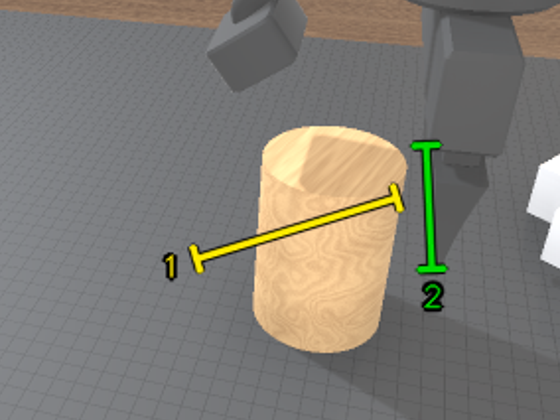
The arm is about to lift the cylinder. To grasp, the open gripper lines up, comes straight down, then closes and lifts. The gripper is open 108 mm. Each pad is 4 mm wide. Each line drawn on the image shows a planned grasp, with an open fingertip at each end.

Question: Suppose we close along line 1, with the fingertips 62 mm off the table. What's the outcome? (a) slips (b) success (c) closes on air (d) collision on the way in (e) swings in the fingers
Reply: b
